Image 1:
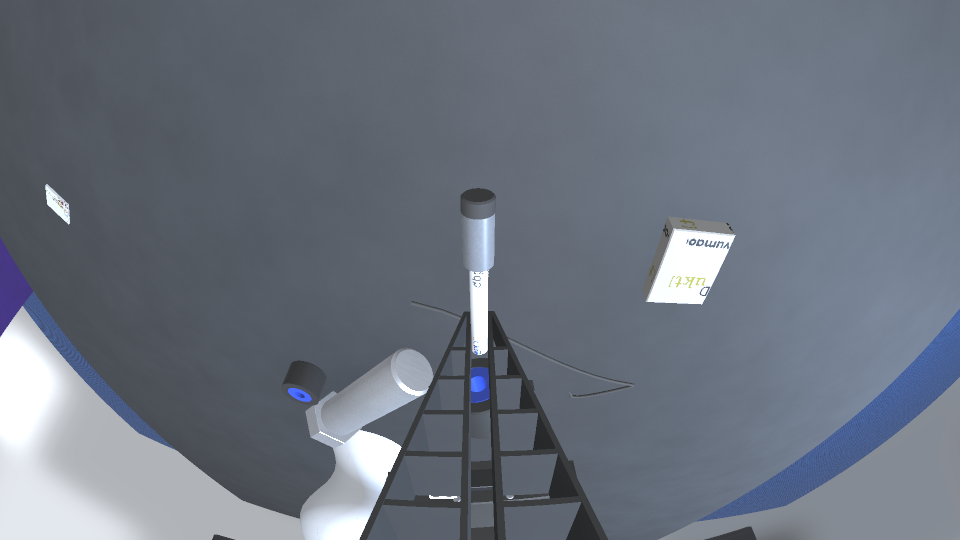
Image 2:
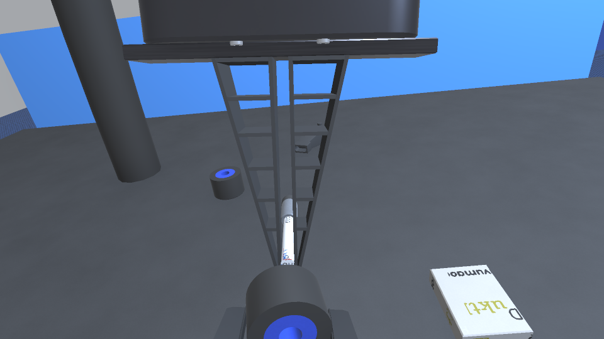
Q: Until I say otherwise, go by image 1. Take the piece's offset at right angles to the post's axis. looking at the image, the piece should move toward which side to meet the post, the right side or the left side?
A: the right side

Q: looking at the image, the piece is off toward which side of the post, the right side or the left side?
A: the left side

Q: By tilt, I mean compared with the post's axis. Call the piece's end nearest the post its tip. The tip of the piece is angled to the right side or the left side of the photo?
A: It is angled to the left side.

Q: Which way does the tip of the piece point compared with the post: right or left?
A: Left

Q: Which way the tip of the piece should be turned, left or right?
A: It should be turned to the right.

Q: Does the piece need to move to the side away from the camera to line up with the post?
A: Yes
